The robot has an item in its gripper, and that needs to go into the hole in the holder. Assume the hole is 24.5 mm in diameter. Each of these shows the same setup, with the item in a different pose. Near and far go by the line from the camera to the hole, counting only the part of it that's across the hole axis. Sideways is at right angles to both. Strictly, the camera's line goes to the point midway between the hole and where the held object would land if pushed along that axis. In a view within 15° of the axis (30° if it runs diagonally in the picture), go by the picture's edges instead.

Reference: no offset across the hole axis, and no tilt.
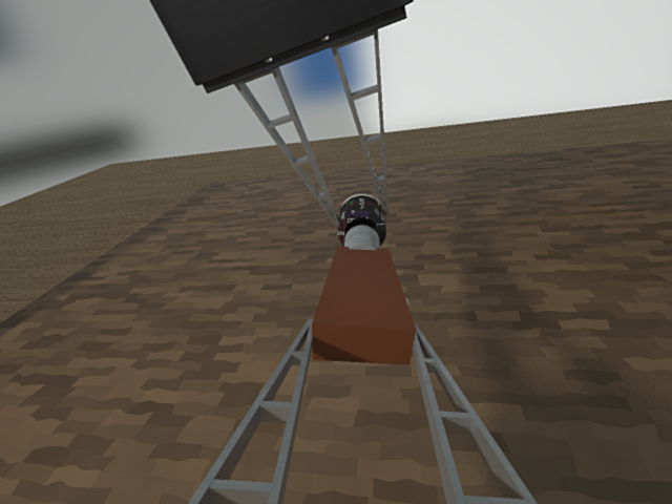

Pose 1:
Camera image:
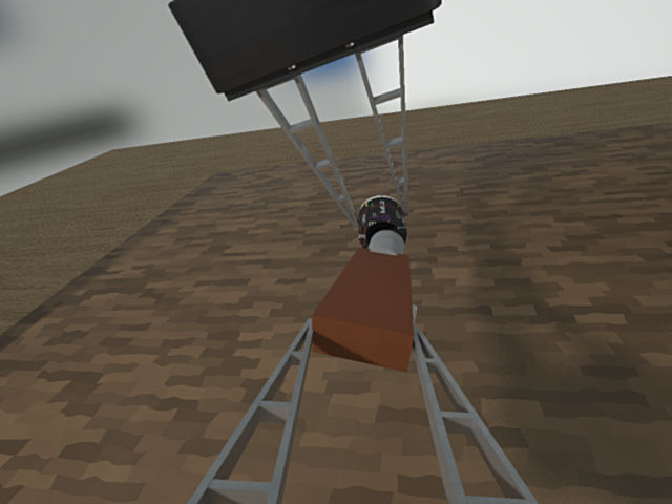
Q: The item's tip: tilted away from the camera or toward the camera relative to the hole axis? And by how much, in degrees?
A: away, 6.5 degrees
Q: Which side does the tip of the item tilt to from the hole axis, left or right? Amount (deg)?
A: right, 10.6 degrees
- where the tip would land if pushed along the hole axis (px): x=387, y=236
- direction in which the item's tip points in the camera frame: [0.25, -0.48, 0.84]

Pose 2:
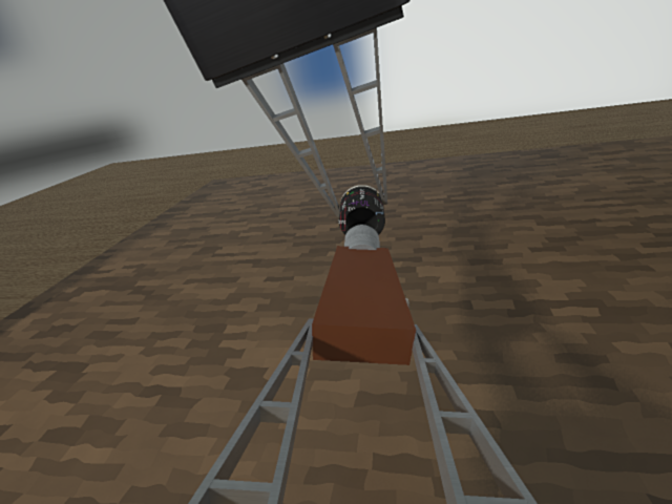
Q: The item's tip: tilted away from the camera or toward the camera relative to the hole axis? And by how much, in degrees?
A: toward, 0.2 degrees
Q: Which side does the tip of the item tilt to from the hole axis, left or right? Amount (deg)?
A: 0.0 degrees
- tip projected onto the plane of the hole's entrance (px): x=361, y=222
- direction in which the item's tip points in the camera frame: [0.05, -0.53, 0.85]

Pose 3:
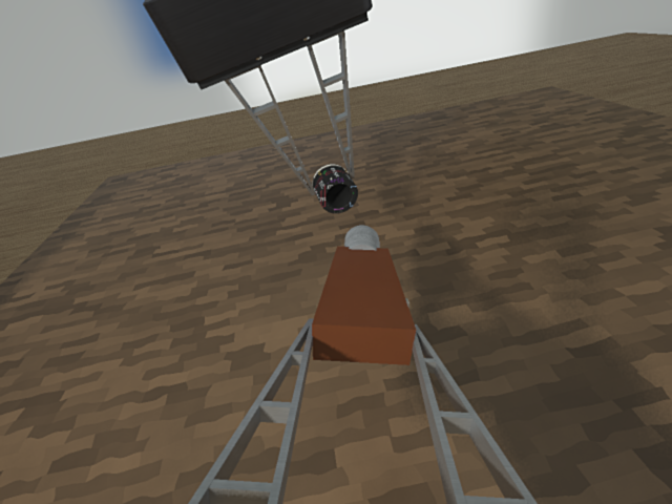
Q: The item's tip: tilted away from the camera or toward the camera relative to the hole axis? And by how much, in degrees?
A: away, 12.4 degrees
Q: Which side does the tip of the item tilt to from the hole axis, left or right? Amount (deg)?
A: right, 14.7 degrees
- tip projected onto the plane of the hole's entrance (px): x=335, y=190
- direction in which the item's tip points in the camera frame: [0.05, -0.52, 0.85]

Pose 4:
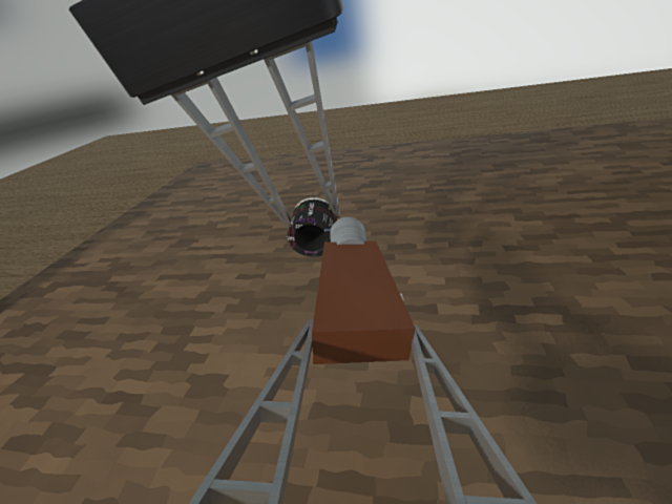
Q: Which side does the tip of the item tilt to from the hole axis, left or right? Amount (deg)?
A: left, 6.4 degrees
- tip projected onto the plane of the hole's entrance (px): x=347, y=224
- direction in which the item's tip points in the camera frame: [-0.06, -0.59, 0.80]

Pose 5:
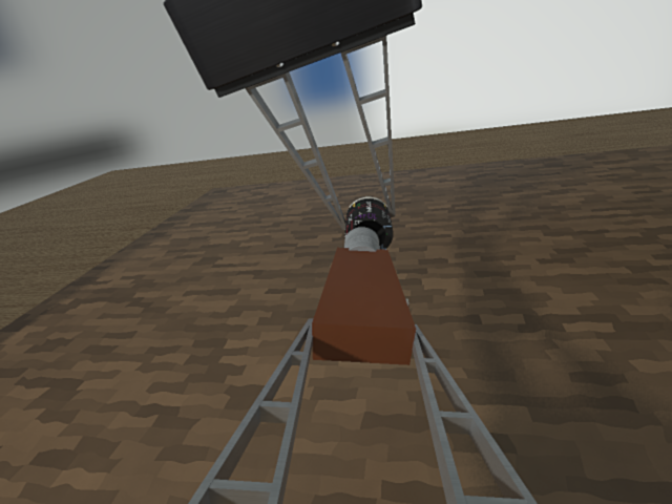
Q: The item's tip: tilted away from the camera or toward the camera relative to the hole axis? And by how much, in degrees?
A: 0.0 degrees
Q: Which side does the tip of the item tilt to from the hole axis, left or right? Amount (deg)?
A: 0.0 degrees
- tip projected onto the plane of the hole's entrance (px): x=361, y=233
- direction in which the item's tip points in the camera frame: [0.05, -0.51, 0.86]

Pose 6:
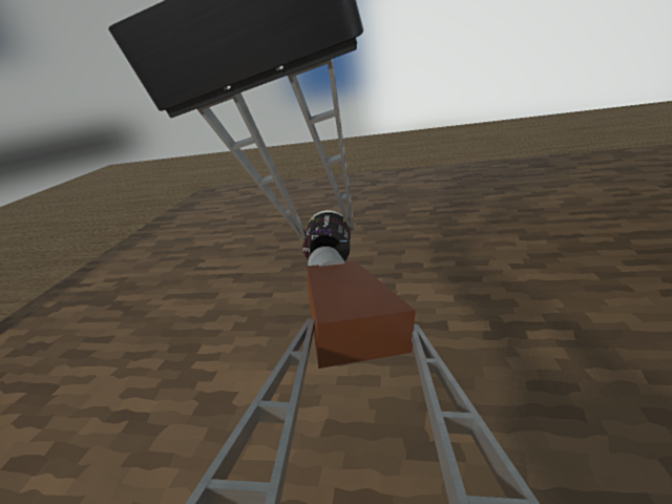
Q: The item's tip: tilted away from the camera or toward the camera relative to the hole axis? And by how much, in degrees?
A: away, 14.5 degrees
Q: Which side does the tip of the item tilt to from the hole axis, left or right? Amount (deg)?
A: left, 15.4 degrees
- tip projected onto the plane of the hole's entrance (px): x=324, y=251
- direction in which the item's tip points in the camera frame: [-0.25, -0.33, 0.91]

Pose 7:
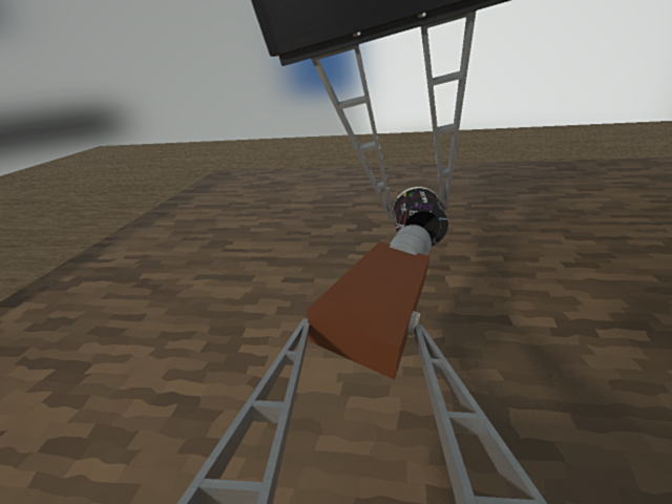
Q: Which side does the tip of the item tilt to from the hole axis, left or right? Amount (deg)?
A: right, 24.9 degrees
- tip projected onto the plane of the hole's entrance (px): x=414, y=231
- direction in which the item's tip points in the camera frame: [0.47, -0.52, 0.72]
